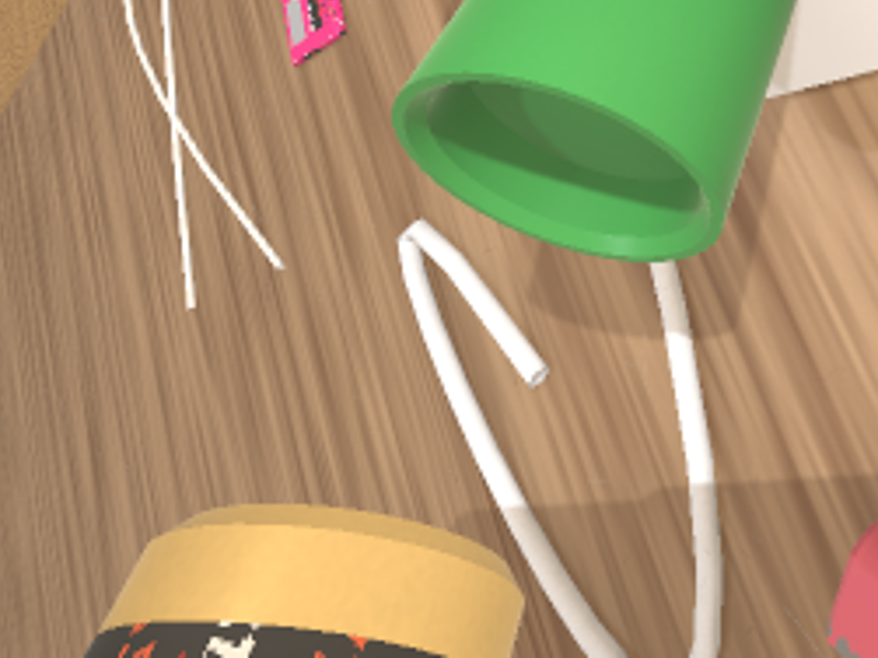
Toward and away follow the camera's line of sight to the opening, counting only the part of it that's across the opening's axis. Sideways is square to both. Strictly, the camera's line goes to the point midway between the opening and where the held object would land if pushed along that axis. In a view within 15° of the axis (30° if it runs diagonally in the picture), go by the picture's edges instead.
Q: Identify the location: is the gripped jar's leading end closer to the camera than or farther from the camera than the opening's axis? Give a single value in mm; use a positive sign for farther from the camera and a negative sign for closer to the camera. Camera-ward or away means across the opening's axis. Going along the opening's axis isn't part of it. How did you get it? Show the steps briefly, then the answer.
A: Leading end at x=352, y=557, opening at x=557, y=178
Gap along the axis ≈ 41.9 mm
Pushed straight in, it lands at x=550, y=168
Its miss has a component of 5.9 px closer to the camera
Scale that way ≈ 3.13 px/mm
Offset = 5.9 / 3.13 = 1.9 mm
Answer: -1.9

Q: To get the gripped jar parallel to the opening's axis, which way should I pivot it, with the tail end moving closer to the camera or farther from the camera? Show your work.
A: If it were straight, the gripped jar would be seen about 86° from end-on
It's seen about 79° from end-on
Its tail end leans 86 - 79 = 7° closer to the camera, so its leading end points farther from the camera
Answer: Farther

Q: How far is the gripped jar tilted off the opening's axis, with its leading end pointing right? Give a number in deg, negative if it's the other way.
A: -7

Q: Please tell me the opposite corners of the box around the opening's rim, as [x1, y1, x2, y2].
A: [418, 91, 696, 250]

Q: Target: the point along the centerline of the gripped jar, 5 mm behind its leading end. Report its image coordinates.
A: x=325, y=624

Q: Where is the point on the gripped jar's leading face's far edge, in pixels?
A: x=337, y=593

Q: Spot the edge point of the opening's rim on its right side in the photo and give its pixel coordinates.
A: x=689, y=233

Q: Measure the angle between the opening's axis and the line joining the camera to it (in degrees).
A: 68
